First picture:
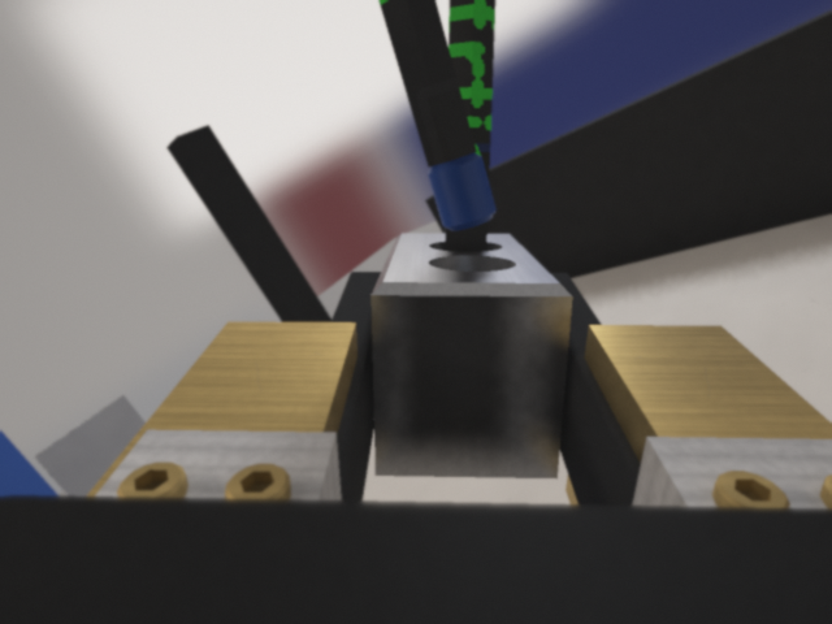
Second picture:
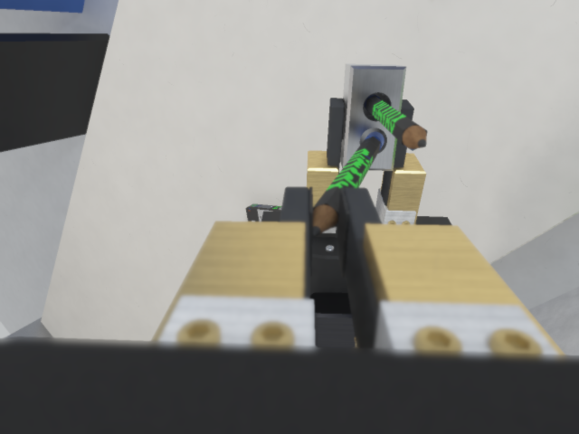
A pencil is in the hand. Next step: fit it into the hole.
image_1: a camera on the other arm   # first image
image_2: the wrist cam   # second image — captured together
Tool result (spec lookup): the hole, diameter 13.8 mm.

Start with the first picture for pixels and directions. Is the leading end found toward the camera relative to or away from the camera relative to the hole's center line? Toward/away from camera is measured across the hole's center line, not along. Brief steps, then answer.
The first picture: leading end at [470, 223], hole at [472, 262]
The second picture: leading end at [375, 140], hole at [373, 141]
Let g be the gap along the axis, d the offset away from the first picture's camera, and s the offset to the right in the first picture
s ≈ -0.4 mm
In the first picture it looks 6.2 mm out along the axis: 0.98 g + 0.19 d = 6.2
In the second picture it looks 0.0 mm out along the axis: 0.27 g - 0.69 d + 0.67 s = 0.0
Solving: g = 6.0 mm, d = 1.9 mm
Answer: Away
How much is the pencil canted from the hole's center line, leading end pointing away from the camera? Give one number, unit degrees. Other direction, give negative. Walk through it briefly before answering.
If it were straight, the pencil would be seen about 83° from end-on
It's seen about 80° from end-on
Its back end leans 83 - 80 = 3° toward the camera, so its leading end points away from the camera
Answer: 3
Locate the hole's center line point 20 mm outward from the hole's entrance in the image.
[476, 129]
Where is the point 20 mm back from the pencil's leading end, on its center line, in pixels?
[434, 94]
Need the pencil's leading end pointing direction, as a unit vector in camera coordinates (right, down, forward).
[0.30, 0.91, 0.29]
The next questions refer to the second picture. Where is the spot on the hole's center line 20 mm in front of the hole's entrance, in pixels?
[380, 151]
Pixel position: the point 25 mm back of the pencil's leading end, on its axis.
[366, 153]
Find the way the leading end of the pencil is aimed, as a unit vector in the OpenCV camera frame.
[0.35, -0.41, 0.84]
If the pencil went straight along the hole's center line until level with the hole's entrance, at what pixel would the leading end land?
[373, 137]
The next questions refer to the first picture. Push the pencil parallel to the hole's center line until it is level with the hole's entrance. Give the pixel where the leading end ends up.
[469, 260]
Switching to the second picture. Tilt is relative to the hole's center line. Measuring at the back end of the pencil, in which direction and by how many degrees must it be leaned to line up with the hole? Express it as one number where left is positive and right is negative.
-18°
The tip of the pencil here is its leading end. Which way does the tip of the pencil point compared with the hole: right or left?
Right
